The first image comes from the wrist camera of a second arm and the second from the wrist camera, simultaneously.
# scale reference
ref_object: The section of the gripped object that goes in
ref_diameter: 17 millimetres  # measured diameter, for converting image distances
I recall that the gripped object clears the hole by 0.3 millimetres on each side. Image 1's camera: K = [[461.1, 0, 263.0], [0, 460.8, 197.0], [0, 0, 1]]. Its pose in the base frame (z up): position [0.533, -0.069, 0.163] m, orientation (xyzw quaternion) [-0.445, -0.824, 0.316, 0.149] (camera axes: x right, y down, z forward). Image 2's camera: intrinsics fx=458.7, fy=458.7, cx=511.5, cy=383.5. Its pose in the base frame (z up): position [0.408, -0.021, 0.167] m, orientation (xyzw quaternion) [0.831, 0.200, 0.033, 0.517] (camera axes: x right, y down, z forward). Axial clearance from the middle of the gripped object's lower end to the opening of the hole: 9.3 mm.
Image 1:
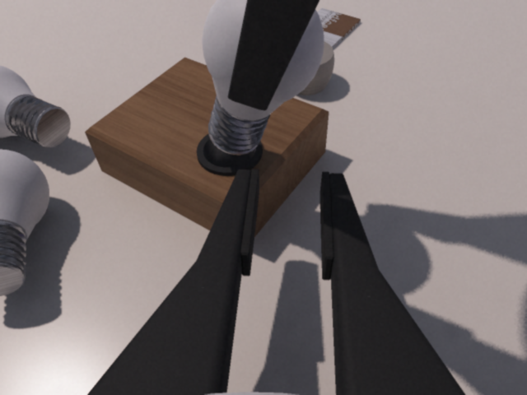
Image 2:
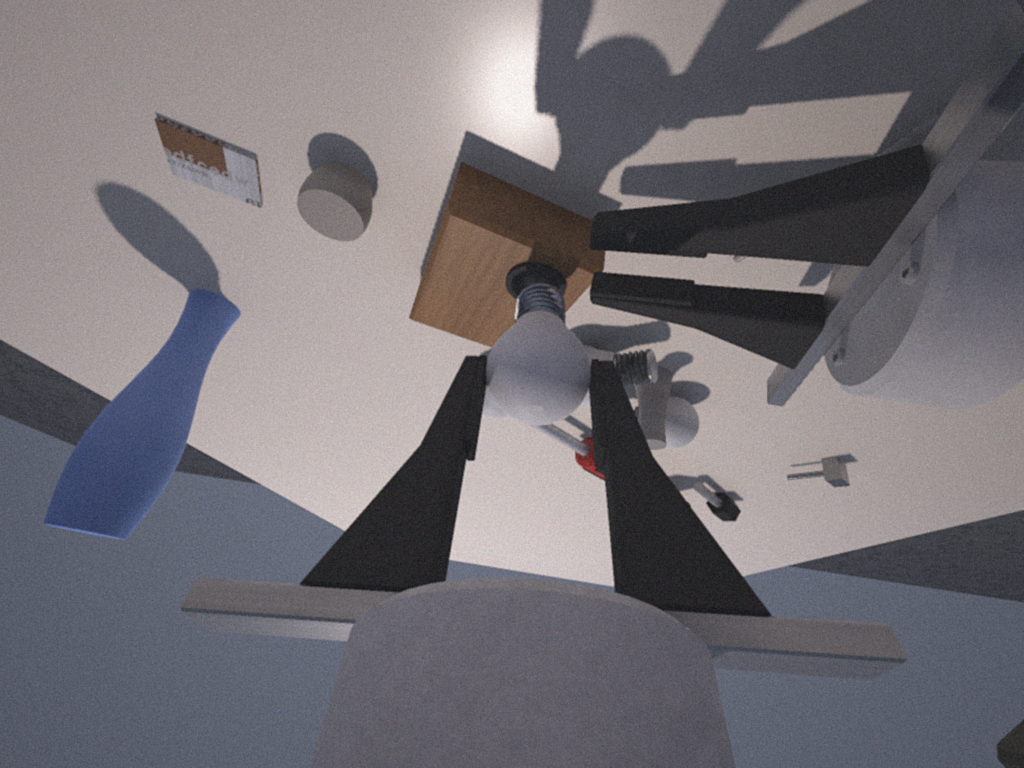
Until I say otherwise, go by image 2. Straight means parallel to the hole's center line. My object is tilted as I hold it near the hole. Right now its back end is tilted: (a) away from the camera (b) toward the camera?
b
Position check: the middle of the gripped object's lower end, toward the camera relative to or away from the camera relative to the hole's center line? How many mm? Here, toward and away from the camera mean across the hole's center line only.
Toward, 3.3 mm
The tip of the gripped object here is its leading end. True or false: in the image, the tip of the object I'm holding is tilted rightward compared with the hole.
False
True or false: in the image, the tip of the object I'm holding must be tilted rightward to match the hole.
True
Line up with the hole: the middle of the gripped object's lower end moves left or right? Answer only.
Left
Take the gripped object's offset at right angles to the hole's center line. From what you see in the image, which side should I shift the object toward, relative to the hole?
The left
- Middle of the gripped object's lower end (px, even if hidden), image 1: (234, 134)
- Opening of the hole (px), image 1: (229, 148)
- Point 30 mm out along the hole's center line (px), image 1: (219, 71)
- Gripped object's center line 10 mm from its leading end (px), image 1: (240, 113)
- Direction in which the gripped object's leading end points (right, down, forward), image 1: [-0.26, 0.52, 0.82]
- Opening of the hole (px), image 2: (535, 287)
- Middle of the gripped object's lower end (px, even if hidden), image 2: (541, 302)
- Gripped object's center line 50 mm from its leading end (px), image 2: (536, 408)
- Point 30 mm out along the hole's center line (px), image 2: (523, 357)
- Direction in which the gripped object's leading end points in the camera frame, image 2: [0.07, -0.69, 0.72]
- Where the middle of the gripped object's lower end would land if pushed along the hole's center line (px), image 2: (544, 282)
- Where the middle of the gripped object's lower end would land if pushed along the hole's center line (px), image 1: (236, 156)
